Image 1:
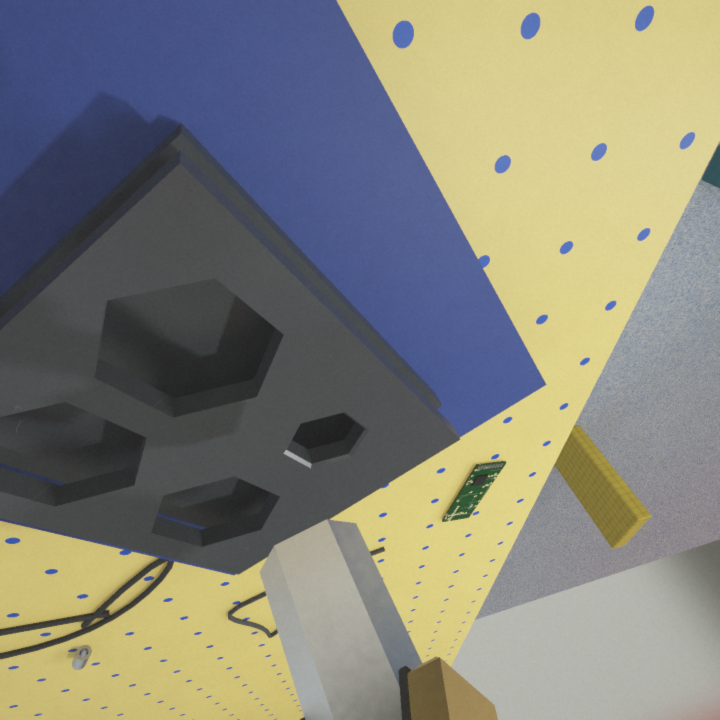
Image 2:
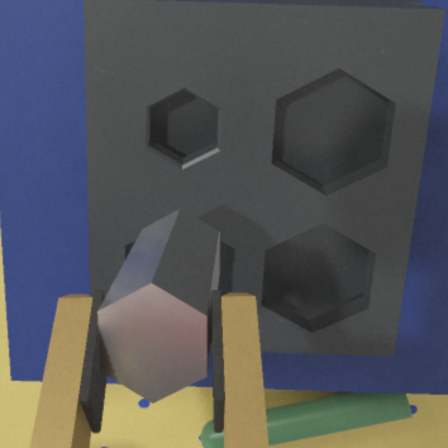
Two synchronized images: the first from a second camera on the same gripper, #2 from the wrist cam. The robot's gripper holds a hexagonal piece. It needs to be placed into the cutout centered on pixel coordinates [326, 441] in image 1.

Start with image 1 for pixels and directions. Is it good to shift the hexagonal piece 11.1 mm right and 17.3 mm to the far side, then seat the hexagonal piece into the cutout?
Not yet. Tilt the hexagonal piece's back end 10 deg left and 6 deg to the near side, pivoting on its tip. Twist it 3 deg clockwise, as seen from its back end. Then make that move, and push it straight in.
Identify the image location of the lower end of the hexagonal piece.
(308, 546)
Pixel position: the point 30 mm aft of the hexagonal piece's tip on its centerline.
(366, 692)
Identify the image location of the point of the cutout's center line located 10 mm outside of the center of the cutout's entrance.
(333, 467)
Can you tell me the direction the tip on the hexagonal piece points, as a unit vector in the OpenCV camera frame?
[-0.43, -0.69, 0.59]
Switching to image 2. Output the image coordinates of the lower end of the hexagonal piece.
(180, 251)
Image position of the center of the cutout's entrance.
(183, 129)
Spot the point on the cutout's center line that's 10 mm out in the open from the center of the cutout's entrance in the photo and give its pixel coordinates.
(182, 140)
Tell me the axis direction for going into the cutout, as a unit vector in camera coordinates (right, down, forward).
[0.01, -0.27, 0.96]
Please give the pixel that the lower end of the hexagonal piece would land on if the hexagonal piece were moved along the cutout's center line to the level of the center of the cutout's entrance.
(184, 186)
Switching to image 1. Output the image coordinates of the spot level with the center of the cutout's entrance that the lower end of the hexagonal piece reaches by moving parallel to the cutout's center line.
(283, 416)
